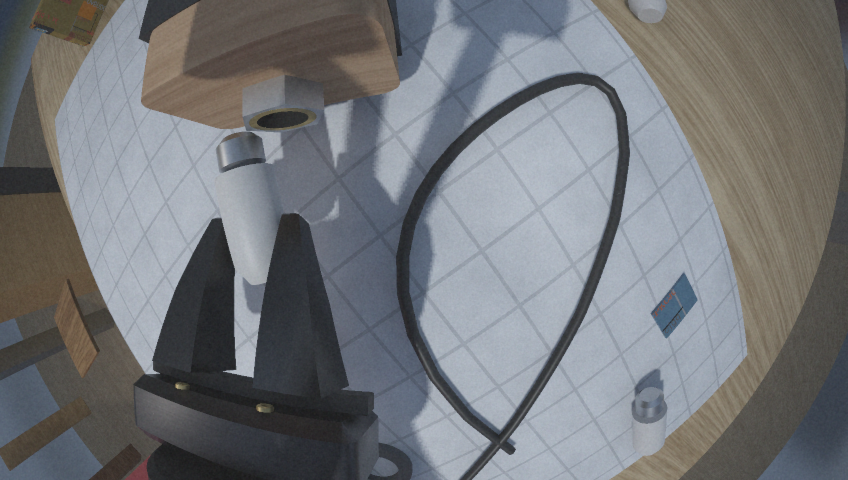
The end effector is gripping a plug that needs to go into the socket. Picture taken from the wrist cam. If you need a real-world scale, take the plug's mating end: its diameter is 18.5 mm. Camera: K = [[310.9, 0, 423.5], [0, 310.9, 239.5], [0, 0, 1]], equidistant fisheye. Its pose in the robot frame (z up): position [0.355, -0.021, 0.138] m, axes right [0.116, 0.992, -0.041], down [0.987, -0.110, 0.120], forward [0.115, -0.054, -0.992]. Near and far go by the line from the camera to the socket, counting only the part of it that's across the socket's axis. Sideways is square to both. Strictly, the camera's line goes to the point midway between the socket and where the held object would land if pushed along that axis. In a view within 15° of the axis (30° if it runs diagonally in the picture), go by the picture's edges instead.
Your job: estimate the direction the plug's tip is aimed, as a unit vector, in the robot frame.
[-0.99, -0.12, 0.03]
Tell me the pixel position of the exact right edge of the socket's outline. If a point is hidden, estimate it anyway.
[308, 118]
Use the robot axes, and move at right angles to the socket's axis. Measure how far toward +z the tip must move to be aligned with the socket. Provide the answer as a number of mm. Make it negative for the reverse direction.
-1.1
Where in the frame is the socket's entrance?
[282, 120]
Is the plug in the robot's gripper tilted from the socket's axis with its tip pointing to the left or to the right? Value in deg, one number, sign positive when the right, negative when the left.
-7
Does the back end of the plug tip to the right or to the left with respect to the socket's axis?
Right
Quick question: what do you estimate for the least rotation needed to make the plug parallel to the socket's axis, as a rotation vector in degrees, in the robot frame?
[0, -2, -7]
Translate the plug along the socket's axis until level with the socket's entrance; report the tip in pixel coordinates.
[237, 132]
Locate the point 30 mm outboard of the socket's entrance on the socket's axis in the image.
[289, 203]
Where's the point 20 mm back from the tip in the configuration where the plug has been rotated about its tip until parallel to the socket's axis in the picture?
[241, 190]
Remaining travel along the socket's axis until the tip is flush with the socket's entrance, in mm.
2.3 mm
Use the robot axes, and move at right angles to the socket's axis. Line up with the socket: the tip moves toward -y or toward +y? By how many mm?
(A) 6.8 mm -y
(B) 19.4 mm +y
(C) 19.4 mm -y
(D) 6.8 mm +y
B
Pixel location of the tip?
[237, 138]
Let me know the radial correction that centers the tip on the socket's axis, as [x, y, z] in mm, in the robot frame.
[0.0, 19.4, -1.1]
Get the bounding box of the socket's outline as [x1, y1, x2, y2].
[256, 111, 308, 128]
